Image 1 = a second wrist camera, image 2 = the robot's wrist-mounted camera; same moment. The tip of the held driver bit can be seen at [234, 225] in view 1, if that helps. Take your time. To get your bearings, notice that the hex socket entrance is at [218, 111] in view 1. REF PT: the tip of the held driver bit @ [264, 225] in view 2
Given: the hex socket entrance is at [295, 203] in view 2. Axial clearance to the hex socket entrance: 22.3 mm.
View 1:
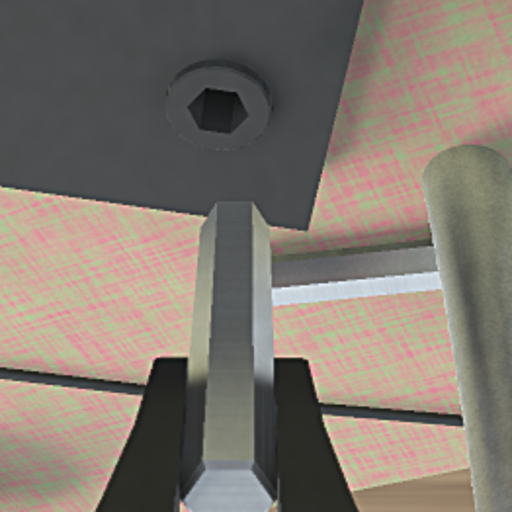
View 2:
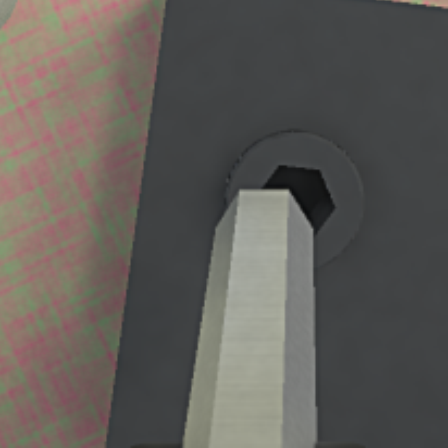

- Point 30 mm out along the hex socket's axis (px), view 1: [197, 253]
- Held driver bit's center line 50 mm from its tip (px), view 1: [228, 493]
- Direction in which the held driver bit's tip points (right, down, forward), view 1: [0.00, -0.34, 0.94]
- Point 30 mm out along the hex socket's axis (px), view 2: [313, 267]
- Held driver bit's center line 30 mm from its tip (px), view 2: [251, 420]
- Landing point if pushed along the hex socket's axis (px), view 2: [258, 184]
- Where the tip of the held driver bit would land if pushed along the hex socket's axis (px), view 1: [245, 123]
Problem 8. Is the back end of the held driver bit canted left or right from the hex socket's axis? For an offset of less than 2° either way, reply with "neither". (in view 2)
Left
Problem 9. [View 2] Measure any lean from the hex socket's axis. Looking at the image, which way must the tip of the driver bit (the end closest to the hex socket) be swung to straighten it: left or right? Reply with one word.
left
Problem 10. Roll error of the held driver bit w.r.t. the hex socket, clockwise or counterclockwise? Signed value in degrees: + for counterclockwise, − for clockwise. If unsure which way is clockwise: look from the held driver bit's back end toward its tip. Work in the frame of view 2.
8
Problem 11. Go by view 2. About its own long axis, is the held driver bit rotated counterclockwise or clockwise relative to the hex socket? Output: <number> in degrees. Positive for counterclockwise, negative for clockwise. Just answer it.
8
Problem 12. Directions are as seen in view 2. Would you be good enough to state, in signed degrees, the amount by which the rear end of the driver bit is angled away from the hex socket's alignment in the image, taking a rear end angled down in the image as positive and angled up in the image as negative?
+16°
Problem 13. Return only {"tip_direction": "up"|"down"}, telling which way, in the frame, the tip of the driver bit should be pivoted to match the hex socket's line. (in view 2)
{"tip_direction": "down"}
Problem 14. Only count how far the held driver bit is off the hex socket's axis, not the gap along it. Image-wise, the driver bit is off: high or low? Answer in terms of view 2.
High
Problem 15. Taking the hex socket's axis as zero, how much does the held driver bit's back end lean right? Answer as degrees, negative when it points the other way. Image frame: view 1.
2
